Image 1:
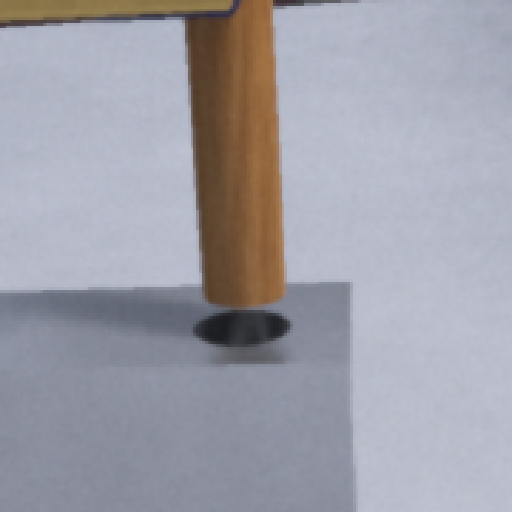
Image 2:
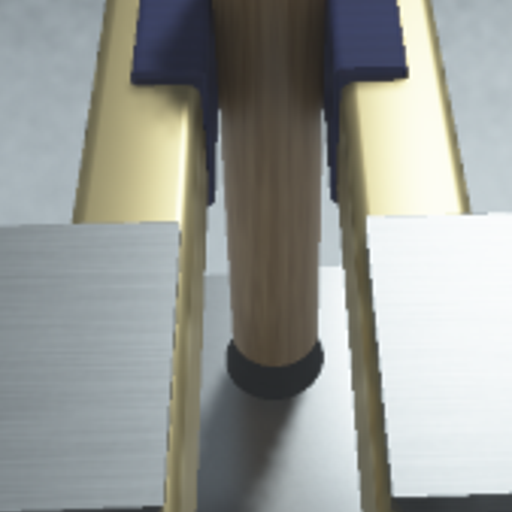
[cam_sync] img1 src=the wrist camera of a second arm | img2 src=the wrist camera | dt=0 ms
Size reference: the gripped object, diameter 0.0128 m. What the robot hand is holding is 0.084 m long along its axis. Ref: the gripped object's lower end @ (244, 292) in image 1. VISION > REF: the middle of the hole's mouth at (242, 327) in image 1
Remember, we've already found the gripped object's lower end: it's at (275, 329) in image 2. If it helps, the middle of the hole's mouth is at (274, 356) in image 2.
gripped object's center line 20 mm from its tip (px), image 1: (237, 167)
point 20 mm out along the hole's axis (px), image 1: (234, 204)
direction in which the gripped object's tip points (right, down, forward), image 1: [0.08, 0.92, 0.38]
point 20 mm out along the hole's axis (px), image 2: (273, 273)
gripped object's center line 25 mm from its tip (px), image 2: (273, 218)
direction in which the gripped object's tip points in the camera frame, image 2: [-0.02, 0.75, 0.66]
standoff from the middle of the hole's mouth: 5.9 mm
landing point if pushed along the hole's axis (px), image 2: (275, 352)
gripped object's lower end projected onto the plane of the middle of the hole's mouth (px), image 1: (246, 328)
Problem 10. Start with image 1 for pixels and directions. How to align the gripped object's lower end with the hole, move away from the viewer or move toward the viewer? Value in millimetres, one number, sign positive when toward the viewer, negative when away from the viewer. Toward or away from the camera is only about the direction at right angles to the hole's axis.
-0.3
